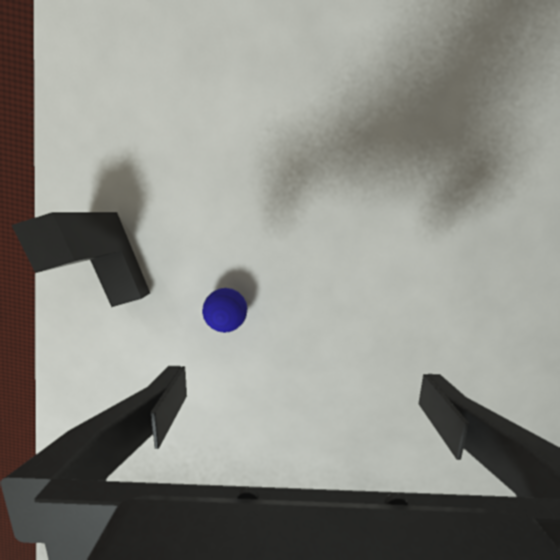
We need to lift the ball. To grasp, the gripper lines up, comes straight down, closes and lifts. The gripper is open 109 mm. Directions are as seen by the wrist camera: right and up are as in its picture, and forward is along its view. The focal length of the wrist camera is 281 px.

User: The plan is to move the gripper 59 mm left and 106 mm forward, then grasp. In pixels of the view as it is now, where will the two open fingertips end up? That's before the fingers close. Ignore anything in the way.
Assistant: (158, 335) and (286, 339)

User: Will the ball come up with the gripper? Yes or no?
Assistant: No
